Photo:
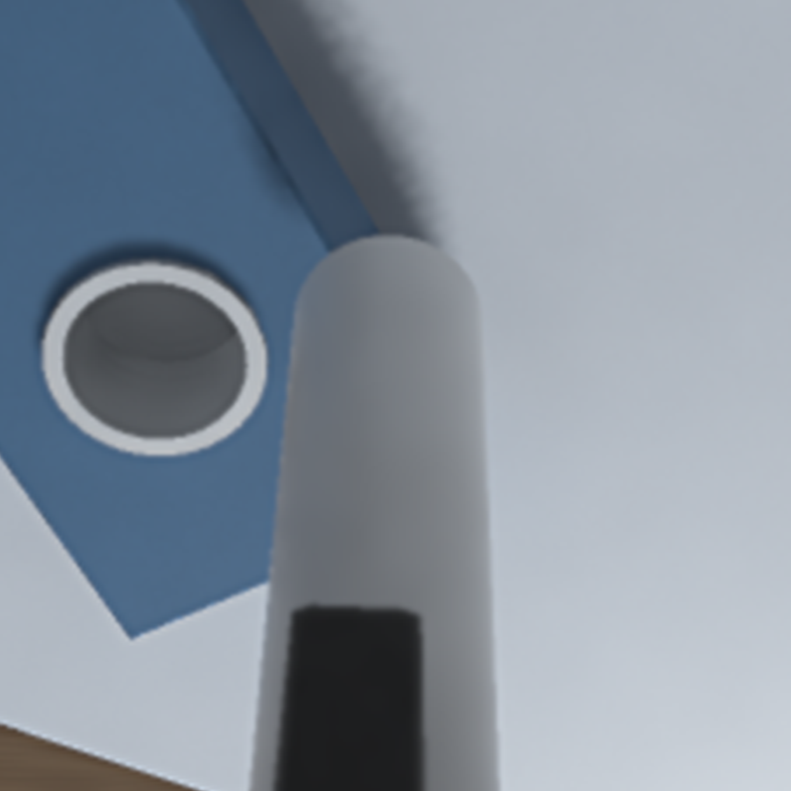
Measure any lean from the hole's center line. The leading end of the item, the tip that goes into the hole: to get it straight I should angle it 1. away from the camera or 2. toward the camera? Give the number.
2
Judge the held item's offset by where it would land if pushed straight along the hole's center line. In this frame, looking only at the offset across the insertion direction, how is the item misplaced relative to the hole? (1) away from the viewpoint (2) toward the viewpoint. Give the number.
2
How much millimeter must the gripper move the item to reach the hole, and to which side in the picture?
20.7 mm to the left
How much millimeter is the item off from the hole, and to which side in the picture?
20.7 mm to the right
